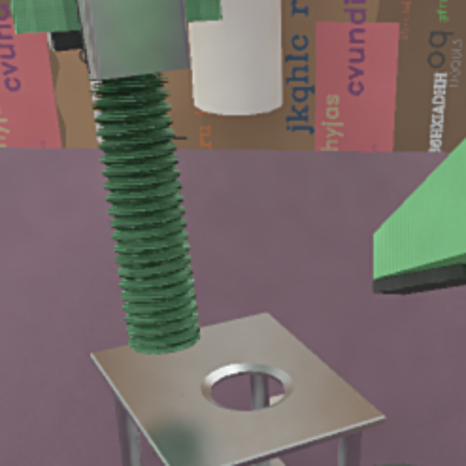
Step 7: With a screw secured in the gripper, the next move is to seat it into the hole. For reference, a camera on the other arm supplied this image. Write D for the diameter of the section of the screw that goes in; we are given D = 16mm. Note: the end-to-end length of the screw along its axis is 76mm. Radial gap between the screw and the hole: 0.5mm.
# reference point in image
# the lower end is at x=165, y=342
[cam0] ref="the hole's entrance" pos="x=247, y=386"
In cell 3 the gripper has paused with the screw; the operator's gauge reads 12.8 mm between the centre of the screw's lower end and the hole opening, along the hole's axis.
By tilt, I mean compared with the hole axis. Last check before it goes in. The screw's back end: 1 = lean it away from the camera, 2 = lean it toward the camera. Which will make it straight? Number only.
2
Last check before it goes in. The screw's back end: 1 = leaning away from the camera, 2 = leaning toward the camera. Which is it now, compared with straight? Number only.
1
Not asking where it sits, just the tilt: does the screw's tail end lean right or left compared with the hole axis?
Left
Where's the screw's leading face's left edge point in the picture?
x=131, y=345
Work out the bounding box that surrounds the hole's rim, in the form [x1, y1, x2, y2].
[209, 367, 284, 406]
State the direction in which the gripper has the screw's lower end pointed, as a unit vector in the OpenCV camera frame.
[0.06, 0.92, 0.39]
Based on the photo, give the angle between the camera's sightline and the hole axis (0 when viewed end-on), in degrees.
59°
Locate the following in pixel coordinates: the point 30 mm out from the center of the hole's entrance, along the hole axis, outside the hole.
x=242, y=263
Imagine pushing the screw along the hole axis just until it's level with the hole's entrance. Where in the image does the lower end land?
x=169, y=392
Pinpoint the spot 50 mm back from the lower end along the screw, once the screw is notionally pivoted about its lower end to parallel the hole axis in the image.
x=143, y=107
